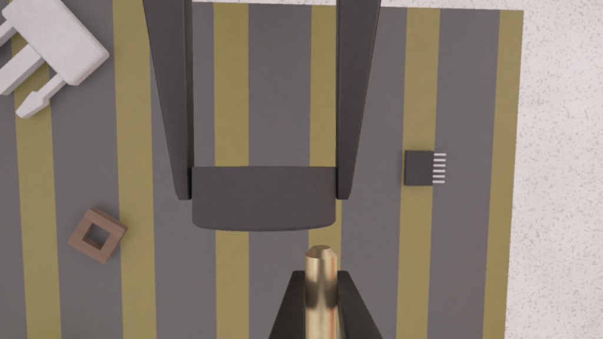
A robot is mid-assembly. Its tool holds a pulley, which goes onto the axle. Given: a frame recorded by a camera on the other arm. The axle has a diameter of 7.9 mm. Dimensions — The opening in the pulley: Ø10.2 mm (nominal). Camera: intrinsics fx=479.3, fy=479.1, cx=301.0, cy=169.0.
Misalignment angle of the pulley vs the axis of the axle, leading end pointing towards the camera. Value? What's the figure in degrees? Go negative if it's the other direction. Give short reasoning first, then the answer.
Leading end at (264, 223)
10 mm back along its center line: (264, 182)
If it were straight, that would be at (264, 182)
The difference has a component of 0.7 px away from the camera
At about 0.62 px/mm, that's 0.7 / 0.62 = 1.1 mm
Its back end leans asin(1.1 / 10) = 6° that way, so its leading end points towards the camera
Final answer: 6
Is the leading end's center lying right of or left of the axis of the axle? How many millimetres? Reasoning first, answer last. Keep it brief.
Leading end at (264, 223), axle at (321, 247)
Gap along the axis ≈ 5.8 mm
Pushed straight on, it lands at (265, 246)
Its miss has a component of 56.1 px left
Scale that way ≈ 4.07 px/mm
Offset = 56.1 / 4.07 = 13.8 mm
Final answer: Left, 13.8 mm
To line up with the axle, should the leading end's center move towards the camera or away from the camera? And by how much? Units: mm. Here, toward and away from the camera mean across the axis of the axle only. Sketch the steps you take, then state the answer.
Leading end at (264, 223), axle at (321, 247)
Gap along the axis ≈ 5.8 mm
Pushed straight on, it lands at (265, 246)
Its miss has a component of 1.2 px away from the camera
Scale that way ≈ 1.11 px/mm
Offset = 1.2 / 1.11 = 1.1 mm
Final answer: Towards, 1.1 mm
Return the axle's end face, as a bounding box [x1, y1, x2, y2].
[312, 244, 330, 249]
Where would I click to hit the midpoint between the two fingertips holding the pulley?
(264, 198)
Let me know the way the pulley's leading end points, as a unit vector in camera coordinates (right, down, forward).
[0.00, 1.00, -0.01]
